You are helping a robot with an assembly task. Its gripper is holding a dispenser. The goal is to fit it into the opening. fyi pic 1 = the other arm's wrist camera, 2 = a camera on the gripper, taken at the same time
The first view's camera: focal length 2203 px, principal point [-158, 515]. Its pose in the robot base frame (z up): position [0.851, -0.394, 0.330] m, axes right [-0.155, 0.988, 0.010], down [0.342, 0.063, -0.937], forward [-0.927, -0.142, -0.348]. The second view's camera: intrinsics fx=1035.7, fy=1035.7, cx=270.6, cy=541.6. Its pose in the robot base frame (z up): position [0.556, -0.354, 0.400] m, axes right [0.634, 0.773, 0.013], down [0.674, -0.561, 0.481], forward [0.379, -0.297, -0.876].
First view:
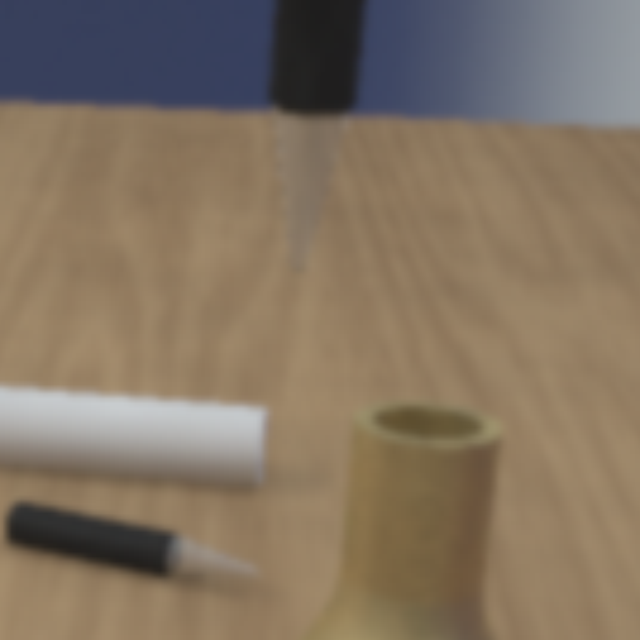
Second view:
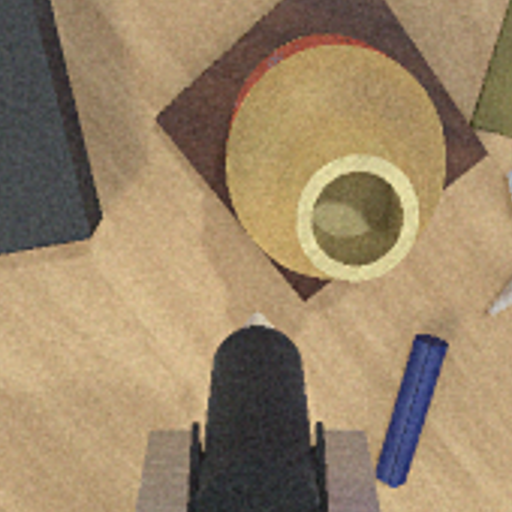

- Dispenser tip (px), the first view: [298, 268]
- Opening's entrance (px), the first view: [428, 422]
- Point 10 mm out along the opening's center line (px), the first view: [436, 343]
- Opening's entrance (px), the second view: [357, 219]
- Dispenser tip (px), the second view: [257, 318]
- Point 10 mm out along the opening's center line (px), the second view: [364, 235]
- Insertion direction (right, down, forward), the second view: [-0.01, -0.48, 0.88]
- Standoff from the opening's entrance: 17.8 mm
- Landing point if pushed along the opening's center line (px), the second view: [257, 283]
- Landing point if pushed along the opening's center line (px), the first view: [286, 409]
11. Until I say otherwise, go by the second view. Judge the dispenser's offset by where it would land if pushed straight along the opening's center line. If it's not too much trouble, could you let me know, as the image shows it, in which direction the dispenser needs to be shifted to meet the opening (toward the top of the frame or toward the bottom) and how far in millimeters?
Toward the top of the frame, 9.0 mm
